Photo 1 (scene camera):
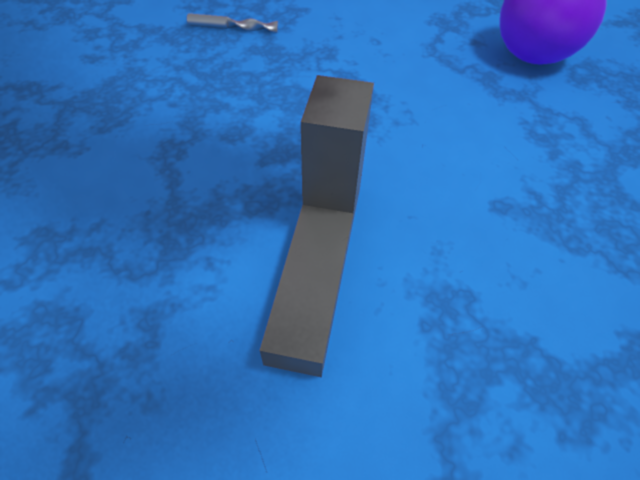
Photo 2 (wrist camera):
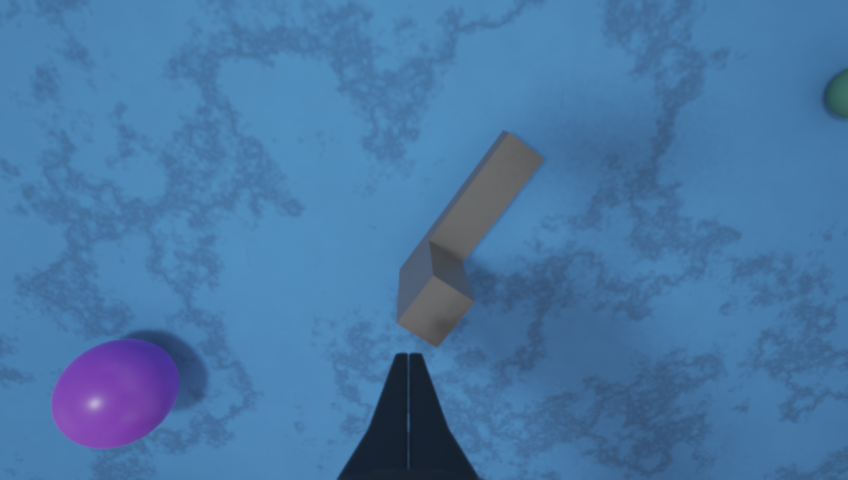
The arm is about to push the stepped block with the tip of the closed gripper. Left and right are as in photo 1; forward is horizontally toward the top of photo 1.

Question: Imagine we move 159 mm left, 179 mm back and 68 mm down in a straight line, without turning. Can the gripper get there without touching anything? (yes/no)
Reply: yes
